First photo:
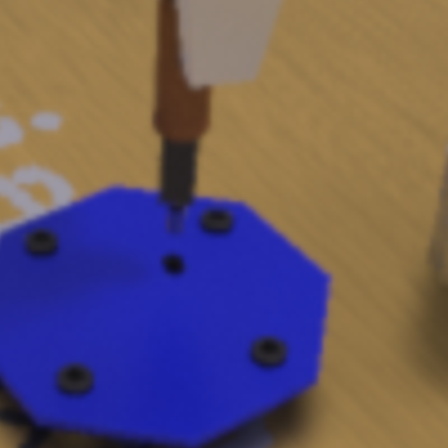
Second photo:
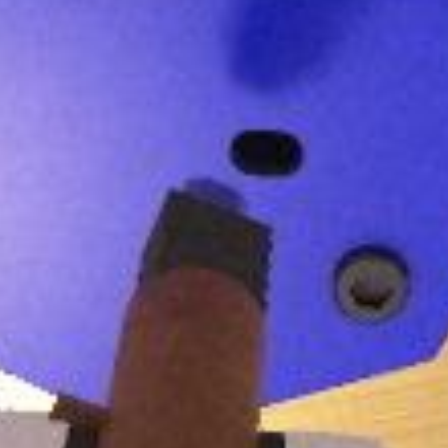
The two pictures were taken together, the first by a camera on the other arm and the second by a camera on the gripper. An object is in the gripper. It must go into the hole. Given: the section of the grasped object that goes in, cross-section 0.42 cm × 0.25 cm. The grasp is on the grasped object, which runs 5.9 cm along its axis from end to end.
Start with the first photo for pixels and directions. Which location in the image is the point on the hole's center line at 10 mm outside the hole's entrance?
(176, 213)
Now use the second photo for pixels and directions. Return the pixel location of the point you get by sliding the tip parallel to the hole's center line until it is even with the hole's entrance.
(222, 138)
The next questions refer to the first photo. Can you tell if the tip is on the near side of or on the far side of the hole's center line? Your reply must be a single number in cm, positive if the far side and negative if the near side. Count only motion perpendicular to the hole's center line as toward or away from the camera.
-0.31
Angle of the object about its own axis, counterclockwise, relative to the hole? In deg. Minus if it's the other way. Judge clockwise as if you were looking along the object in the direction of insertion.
-18
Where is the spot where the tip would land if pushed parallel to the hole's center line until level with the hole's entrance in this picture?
(173, 278)
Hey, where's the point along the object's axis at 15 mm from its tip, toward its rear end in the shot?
(180, 143)
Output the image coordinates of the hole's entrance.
(173, 264)
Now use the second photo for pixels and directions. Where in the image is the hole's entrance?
(266, 153)
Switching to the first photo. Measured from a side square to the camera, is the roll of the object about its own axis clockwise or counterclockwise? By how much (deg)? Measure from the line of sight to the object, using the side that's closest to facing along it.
Unclear from this view: somewhere between 27 degrees clockwise and 30 degrees counterclockwise. I'd look again from closer, or from another side.
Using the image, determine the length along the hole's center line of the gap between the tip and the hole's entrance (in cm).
1.02
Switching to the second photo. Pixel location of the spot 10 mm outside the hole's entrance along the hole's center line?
(261, 213)
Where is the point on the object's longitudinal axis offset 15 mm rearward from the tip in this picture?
(198, 306)
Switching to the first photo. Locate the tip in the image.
(175, 226)
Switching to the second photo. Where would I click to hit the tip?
(213, 198)
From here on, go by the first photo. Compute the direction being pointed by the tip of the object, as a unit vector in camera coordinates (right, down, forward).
[-0.01, 0.81, 0.59]
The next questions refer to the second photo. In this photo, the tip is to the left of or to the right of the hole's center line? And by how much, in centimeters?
0.31 cm left
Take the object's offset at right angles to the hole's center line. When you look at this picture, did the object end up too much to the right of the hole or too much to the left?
left
